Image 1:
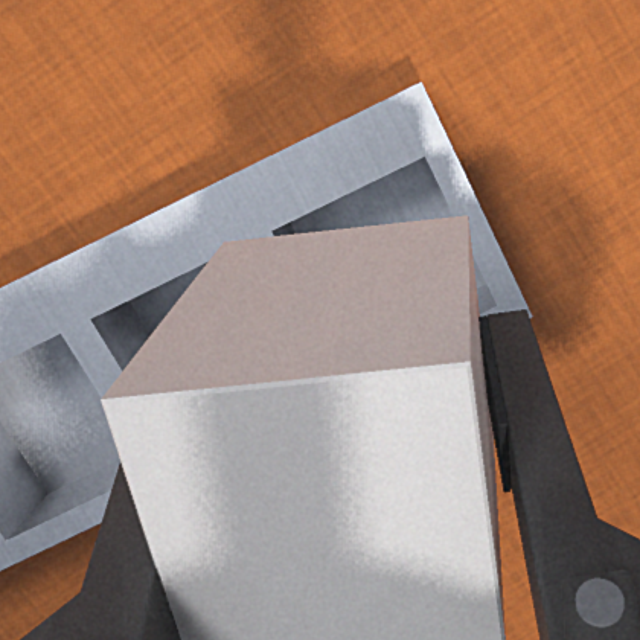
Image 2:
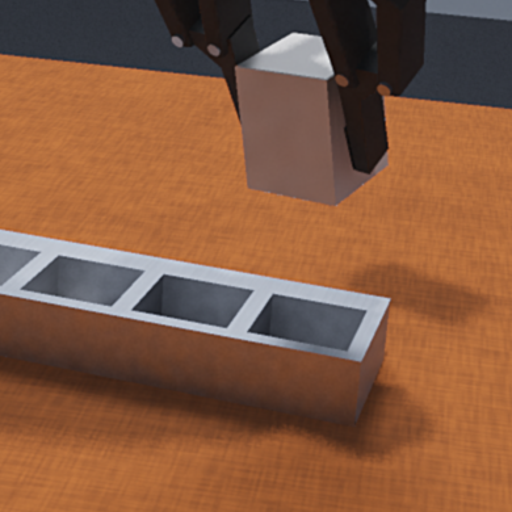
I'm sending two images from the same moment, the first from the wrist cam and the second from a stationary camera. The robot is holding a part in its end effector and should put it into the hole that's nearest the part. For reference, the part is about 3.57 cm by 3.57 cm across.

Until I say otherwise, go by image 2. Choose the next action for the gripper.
Swing the part's tail end 9° right and 6° away from the camera, pivoting on its leading end. Turn it 19° counterclockwise, as seen from its tail end. Move the part 1.1 mm right and 1.5 mm towards the camera. Then slide it straight in.
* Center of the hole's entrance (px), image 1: (386, 269)
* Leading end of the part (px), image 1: (365, 337)
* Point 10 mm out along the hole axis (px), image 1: (385, 279)
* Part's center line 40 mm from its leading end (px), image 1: (325, 501)
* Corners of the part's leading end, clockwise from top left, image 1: (224, 241), (468, 214), (492, 425), (274, 446)
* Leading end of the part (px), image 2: (318, 177)
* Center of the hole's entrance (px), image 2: (308, 321)
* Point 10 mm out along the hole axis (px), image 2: (310, 295)
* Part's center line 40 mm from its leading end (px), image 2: (309, 69)
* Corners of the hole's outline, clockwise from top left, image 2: (272, 293), (367, 310), (347, 351), (246, 332)
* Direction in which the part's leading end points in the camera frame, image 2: [0.10, 0.91, 0.40]
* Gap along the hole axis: 54.2 mm
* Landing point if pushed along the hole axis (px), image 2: (305, 319)
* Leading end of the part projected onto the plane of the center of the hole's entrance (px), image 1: (378, 266)
